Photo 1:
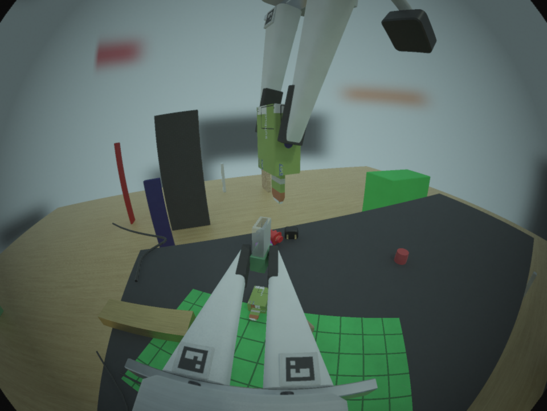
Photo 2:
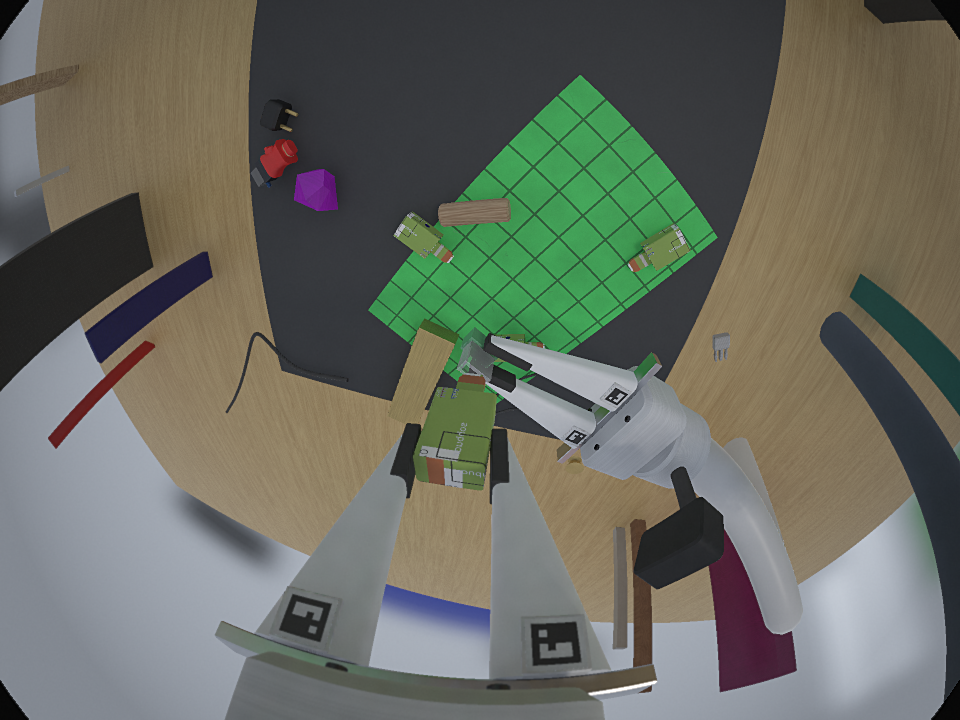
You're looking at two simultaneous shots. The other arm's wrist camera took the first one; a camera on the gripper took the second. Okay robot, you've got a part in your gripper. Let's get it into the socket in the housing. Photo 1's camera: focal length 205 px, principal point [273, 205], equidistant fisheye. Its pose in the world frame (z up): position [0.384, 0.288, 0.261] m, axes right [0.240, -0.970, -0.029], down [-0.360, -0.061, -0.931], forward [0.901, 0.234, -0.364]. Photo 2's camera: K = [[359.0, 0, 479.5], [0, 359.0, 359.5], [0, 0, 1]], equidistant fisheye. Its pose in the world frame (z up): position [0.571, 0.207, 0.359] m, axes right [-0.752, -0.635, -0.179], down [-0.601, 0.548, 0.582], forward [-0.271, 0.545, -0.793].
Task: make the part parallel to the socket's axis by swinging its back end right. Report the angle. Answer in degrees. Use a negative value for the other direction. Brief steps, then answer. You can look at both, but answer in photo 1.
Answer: Tip at [278, 201]
50 mm back along its center line: [277, 129]
If it were straight, that would be at [281, 129]
The difference has a component of 4.0 px left
At about 1.56 px/mm, that's 4.0 / 1.56 = 2.6 mm
Its back end leans asin(2.6 / 50) = 3° that way, so its tip points right
So: 3
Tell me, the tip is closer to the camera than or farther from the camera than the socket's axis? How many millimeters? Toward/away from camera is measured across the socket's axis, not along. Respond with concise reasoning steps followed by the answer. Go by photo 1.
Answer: Photo 1: tip at [278, 201], socket at [262, 222]
Photo 2: tip at [473, 375], socket at [473, 374]
Let g be the gap along the axis, d the offset away from photo 1's camera, and s the offset to the right in photo 1
s ≈ 10.9 mm
In photo 1 it looks 14.8 mm out along the axis: 0.89 g + 0.46 d - 0.02 s = 14.8
In photo 2 it looks 0.1 mm across the axis (right is positive): -0.97 d + 0.25 s = 0.1
Solving: g = 15.5 mm, d = 2.7 mm
So: 2.7 mm farther
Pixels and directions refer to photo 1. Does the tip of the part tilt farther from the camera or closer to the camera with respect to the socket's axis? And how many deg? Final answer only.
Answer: 1° farther
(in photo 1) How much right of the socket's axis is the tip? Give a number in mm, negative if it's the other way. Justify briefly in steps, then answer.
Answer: Tip at [278, 201], socket at [262, 222]
Gap along the axis ≈ 15.5 mm
Pushed straight in, it lands at [277, 221]
Its miss has a component of 15.0 px right
Scale that way ≈ 1.37 px/mm
Offset = 15.0 / 1.37 = 10.9 mm
So: 10.9
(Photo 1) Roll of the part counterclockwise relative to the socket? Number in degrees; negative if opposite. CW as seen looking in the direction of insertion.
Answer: 38
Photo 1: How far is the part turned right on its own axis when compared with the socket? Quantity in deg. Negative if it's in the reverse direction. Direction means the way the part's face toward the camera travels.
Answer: 38
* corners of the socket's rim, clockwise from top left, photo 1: [262, 217], [267, 218], [261, 227], [255, 226]
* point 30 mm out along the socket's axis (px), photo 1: [262, 182]
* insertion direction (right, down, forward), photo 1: [-0.04, 0.92, 0.38]
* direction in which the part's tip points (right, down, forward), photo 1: [0.01, 0.92, 0.39]
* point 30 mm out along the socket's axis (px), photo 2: [465, 408]
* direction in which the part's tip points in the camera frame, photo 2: [0.14, -0.58, 0.80]
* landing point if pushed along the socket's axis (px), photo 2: [477, 359]
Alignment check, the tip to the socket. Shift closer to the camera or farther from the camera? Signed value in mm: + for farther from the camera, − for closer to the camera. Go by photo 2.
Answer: 11.3
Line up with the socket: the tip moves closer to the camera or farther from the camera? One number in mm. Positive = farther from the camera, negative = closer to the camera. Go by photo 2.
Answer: 11.3
